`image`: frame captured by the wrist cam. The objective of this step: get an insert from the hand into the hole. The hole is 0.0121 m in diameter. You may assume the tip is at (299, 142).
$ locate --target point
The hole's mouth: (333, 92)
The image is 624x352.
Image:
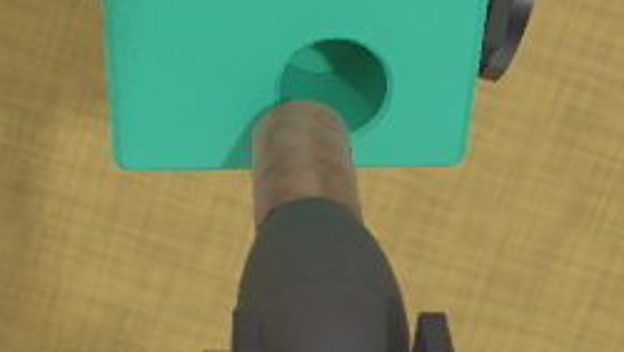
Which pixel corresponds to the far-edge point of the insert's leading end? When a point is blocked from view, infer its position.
(305, 182)

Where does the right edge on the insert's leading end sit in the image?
(346, 134)

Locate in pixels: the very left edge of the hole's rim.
(279, 100)

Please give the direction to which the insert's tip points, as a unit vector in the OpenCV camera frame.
[0.01, -0.65, 0.76]

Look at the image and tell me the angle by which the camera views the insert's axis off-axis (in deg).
31°

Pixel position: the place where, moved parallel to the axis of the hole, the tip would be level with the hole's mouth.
(298, 132)

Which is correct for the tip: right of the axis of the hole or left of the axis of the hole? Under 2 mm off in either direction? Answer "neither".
left

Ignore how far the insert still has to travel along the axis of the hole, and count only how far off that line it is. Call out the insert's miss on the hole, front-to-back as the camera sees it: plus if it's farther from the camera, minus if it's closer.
+4.4 mm
